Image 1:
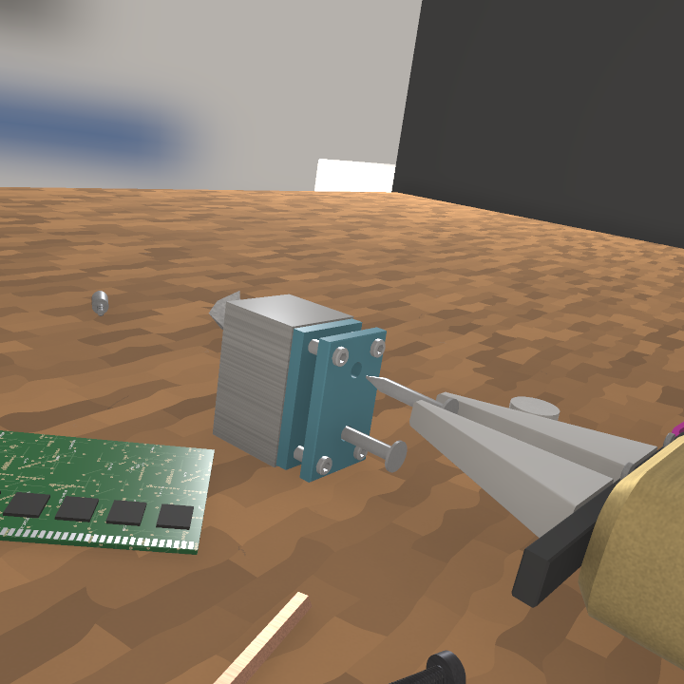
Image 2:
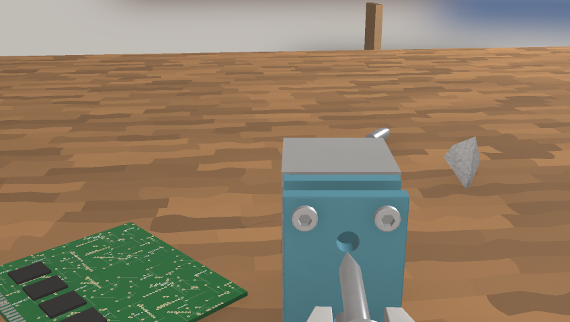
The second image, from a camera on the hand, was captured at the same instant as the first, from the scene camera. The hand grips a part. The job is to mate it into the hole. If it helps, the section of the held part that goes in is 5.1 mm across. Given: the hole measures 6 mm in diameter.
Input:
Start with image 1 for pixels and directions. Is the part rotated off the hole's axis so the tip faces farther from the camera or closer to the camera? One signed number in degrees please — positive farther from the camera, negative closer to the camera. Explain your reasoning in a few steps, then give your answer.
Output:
Tip at (366, 376)
20 mm back along its center line: (413, 398)
If it were straight, that would be at (413, 395)
The difference has a component of 0.4 px farther from the camera
At about 1.49 px/mm, that's 0.4 / 1.49 = 0.3 mm
Its back end leans asin(0.3 / 20) = 1° that way, so its tip points closer to the camera
Answer: -1

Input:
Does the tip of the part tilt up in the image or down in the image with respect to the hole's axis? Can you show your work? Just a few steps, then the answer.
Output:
Tip at (366, 376)
20 mm back along its center line: (413, 398)
If it were straight, that would be at (413, 395)
The difference has a component of 2.9 px down in the image
At about 3.05 px/mm, that's 2.9 / 3.05 = 1.0 mm
Its back end leans asin(1.0 / 20) = 3° that way, so its tip points up in the image
Answer: up
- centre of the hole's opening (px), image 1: (356, 370)
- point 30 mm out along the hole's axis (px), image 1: (427, 398)
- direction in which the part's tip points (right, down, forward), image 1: [-0.75, -0.33, 0.57]
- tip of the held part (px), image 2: (347, 253)
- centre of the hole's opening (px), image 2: (348, 241)
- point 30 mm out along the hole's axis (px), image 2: (361, 308)
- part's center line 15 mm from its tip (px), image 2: (352, 288)
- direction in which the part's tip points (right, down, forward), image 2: [0.02, -0.37, 0.93]
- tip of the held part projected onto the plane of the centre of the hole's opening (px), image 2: (345, 244)
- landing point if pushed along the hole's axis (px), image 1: (354, 372)

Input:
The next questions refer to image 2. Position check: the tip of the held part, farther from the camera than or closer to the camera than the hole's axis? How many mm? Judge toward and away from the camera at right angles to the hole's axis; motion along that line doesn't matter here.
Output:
0.5 mm farther

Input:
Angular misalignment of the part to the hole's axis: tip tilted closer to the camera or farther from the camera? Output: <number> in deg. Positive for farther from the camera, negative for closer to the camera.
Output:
-3

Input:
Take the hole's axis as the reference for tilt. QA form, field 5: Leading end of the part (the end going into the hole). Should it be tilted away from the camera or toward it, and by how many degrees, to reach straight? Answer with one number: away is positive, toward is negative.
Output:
3°
